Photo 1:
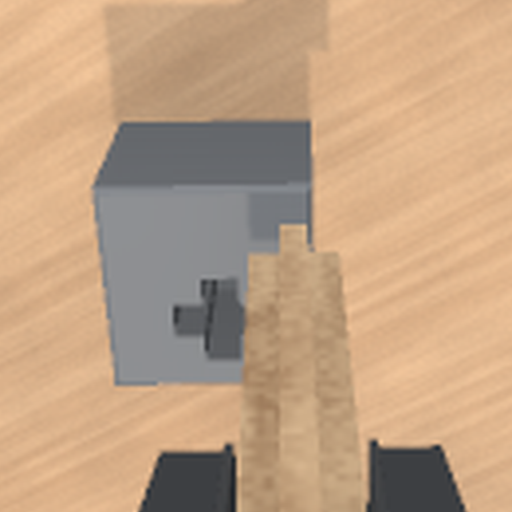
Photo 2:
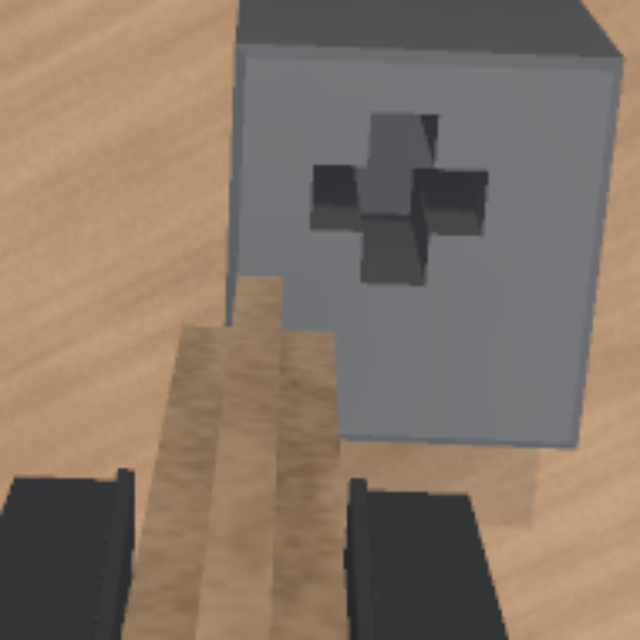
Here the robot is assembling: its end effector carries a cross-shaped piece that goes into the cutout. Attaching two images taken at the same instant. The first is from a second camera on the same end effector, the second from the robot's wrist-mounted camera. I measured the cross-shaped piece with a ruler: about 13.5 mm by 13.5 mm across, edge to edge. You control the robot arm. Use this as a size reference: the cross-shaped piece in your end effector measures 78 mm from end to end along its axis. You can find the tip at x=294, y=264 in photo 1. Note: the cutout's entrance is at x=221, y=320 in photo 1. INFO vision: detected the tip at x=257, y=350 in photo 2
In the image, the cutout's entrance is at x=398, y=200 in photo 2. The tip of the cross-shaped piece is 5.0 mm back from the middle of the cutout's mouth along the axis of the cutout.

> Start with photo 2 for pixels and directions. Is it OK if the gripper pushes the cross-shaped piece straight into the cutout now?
No. Swing the cross-shaped piece's back end 2° to the far side, pivoting on its tip. Shift the cross-shaped piece 13.4 mm right and 11.0 mm to the near side. Then push it straight in.
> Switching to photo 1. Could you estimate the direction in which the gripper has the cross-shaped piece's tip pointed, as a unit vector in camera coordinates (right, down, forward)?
[-0.03, -0.48, 0.88]
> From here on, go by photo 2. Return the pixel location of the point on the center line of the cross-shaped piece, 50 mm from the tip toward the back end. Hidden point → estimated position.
x=241, y=571
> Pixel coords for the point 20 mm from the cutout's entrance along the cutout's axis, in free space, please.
x=412, y=267
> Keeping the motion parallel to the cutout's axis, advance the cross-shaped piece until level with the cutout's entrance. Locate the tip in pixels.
x=257, y=332
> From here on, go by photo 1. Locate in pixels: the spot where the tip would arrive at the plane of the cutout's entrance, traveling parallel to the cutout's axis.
x=294, y=249
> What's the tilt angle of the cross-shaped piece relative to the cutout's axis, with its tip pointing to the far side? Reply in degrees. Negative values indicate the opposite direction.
-2
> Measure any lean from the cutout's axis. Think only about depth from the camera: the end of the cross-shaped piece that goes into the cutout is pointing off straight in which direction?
Toward the camera
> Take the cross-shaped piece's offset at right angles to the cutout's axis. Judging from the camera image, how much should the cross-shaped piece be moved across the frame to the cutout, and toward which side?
10.6 mm toward the left
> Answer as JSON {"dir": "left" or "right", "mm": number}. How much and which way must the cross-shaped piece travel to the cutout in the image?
{"dir": "left", "mm": 10.6}
